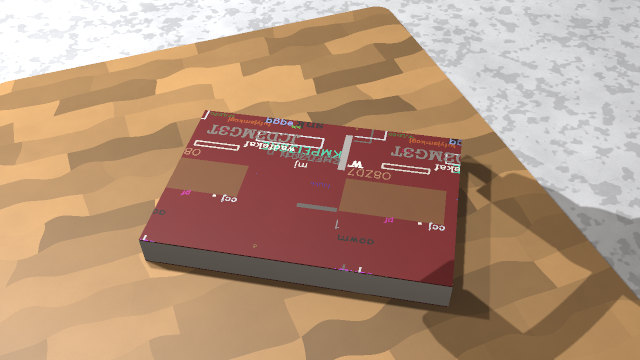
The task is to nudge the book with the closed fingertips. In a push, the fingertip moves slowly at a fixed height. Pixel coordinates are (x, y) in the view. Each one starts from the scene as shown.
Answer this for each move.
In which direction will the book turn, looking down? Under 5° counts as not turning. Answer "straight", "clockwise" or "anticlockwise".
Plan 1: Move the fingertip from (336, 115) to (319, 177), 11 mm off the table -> straight
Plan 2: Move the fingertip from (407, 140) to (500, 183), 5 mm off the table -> clockwise
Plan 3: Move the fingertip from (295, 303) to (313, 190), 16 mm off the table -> straight
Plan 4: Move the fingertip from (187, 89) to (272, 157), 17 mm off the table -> anticlockwise
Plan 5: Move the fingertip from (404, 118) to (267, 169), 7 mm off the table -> anticlockwise
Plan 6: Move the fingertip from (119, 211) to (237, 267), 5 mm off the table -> anticlockwise
